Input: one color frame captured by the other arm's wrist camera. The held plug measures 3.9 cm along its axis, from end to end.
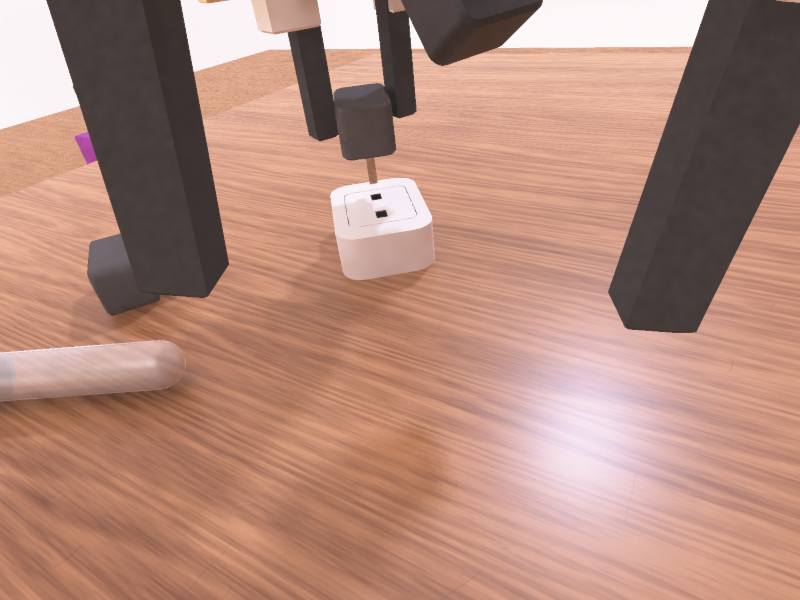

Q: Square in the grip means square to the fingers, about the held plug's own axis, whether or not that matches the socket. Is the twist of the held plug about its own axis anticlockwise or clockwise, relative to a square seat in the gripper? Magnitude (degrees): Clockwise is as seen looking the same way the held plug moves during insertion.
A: 26 deg clockwise
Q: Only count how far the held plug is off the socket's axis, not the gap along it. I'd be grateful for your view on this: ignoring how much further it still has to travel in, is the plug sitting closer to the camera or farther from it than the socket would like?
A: farther
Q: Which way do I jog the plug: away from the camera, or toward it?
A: toward
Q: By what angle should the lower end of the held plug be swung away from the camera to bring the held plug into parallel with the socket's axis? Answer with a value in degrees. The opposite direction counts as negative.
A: 0
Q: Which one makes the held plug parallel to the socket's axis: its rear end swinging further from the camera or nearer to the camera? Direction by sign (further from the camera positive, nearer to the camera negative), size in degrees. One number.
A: 0
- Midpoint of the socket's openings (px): (378, 205)
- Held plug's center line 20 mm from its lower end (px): (366, 135)
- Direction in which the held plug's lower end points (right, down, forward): [0.10, 0.81, 0.58]
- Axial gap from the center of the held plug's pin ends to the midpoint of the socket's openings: 14.7 mm
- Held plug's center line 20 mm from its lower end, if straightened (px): (366, 134)
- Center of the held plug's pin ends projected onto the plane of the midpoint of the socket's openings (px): (375, 200)
